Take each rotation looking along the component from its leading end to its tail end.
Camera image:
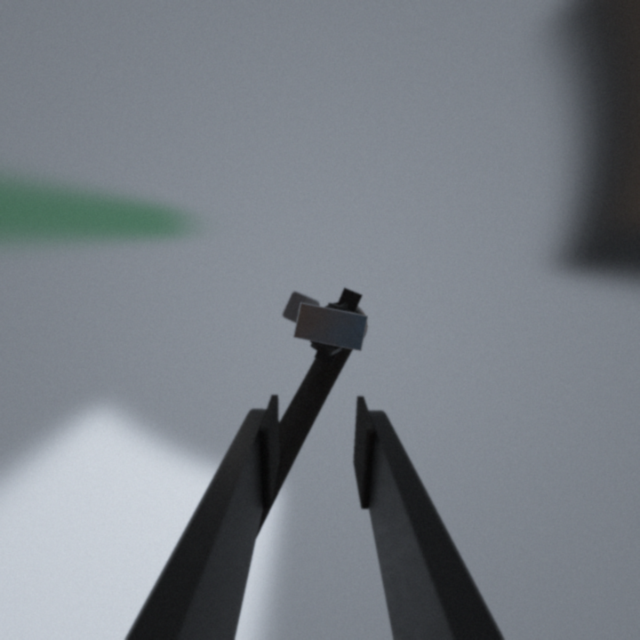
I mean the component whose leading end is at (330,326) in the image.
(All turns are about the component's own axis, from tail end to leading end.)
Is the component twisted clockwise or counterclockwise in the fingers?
Counterclockwise
